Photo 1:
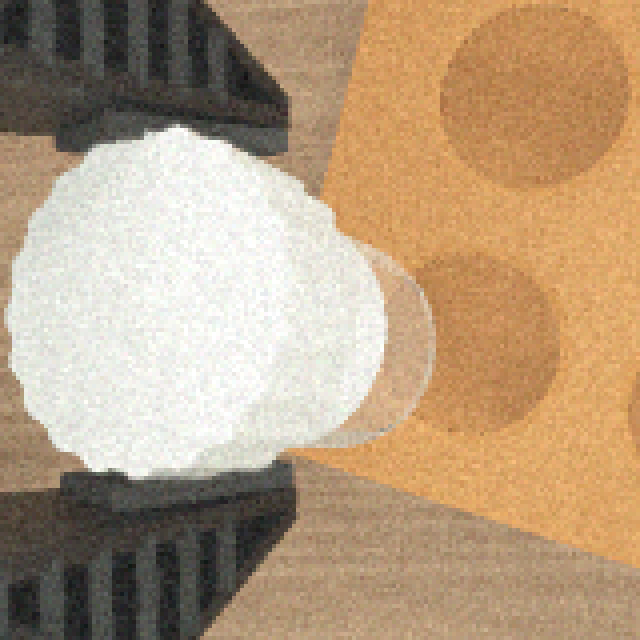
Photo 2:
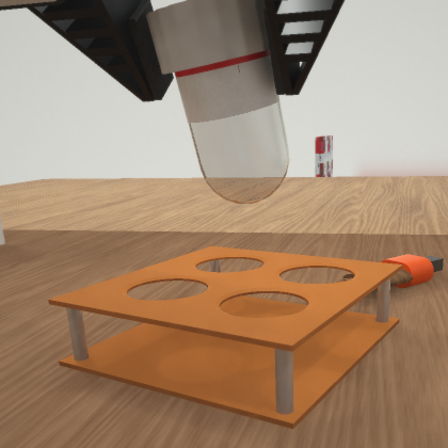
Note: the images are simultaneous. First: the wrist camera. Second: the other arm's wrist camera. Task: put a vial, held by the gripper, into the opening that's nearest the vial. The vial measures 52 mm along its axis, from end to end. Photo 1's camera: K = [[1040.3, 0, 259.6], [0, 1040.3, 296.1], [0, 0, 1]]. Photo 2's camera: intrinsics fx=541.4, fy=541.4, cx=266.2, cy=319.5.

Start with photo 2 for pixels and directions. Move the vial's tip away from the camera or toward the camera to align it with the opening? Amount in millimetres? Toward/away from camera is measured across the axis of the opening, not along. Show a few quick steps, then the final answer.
Tip at (254, 200), opening at (263, 301)
Gap along the axis ≈ 33.1 mm
Pushed straight in, it lands at (257, 307)
Its miss has a component of 6.5 px toward the camera
Scale that way ≈ 0.96 px/mm
Offset = 6.5 / 0.96 = 6.8 mm
Final answer: Away, 6.8 mm
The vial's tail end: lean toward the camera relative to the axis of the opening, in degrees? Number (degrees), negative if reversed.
+8
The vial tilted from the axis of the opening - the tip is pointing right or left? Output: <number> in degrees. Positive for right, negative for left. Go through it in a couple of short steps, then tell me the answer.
Tip at (254, 200)
30 mm back along its center line: (229, 92)
If it were straight, that would be at (250, 89)
The difference has a component of 20.4 px left
At about 3.68 px/mm, that's 20.4 / 3.68 = 5.5 mm
Its tail end leans asin(5.5 / 30) = 11° that way, so its tip points right
Final answer: +11
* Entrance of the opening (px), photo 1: (466, 344)
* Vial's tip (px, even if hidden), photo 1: (373, 353)
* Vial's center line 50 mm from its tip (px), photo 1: (149, 301)
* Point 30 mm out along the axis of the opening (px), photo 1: (430, 352)
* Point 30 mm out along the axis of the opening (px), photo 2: (260, 208)
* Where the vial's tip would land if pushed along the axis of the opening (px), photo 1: (422, 343)
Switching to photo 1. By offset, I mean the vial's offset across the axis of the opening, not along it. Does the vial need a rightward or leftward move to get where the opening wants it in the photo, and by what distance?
Rightward, 7.1 mm
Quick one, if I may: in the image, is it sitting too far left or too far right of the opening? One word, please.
left
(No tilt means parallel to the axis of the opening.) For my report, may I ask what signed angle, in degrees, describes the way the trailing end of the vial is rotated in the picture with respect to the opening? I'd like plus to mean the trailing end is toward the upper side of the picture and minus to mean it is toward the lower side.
+8°
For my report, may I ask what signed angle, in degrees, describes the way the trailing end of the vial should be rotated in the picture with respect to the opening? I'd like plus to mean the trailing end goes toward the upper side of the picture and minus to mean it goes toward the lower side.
-8°
